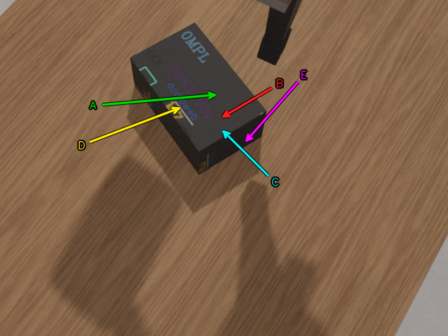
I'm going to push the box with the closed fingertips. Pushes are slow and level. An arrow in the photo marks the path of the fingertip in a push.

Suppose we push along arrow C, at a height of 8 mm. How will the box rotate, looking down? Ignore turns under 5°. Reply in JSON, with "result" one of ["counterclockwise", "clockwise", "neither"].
{"result": "neither"}
